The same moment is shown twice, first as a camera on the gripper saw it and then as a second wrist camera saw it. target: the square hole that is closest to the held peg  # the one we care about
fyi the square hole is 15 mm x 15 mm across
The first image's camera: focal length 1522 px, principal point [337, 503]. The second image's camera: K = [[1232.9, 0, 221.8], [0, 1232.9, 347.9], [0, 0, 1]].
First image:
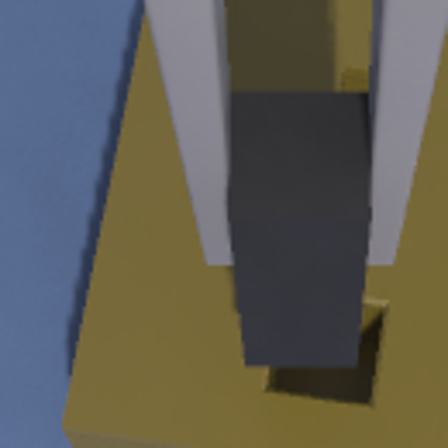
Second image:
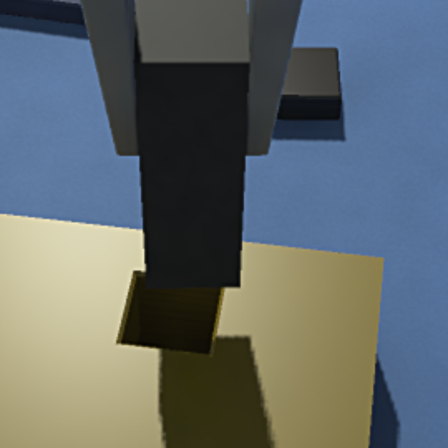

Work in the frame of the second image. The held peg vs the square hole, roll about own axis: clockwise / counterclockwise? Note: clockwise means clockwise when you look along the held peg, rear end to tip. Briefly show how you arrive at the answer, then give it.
Across its tip, its midline runs from [146, 252] to [239, 252]
Matched to the square hole, that would run from [147, 247] to [238, 258]
So it's rolled about 9° counterclockwise
=> Counterclockwise
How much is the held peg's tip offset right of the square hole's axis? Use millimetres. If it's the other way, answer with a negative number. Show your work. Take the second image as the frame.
Tip at [193, 252], square hole at [172, 311]
Gap along the axis ≈ 14.2 mm
Pushed straight in, it lands at [193, 308]
Its miss has a component of 21.2 px right
Scale that way ≈ 5.9 px/mm
Offset = 21.2 / 5.9 = 3.6 mm
=> 3.6
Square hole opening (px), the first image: [325, 345]
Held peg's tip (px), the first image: [300, 314]
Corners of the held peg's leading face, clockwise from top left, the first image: [245, 262], [355, 262], [356, 366], [244, 367]
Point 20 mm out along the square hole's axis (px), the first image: [328, 292]
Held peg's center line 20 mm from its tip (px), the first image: [300, 253]
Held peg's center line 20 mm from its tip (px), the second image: [192, 163]
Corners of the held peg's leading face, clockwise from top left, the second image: [147, 218], [237, 218], [240, 288], [146, 288]
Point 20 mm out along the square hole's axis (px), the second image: [169, 232]
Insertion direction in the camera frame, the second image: [-0.02, 0.60, 0.80]
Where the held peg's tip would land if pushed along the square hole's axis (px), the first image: [300, 351]
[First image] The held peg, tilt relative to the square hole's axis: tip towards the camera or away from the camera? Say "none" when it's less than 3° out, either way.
none
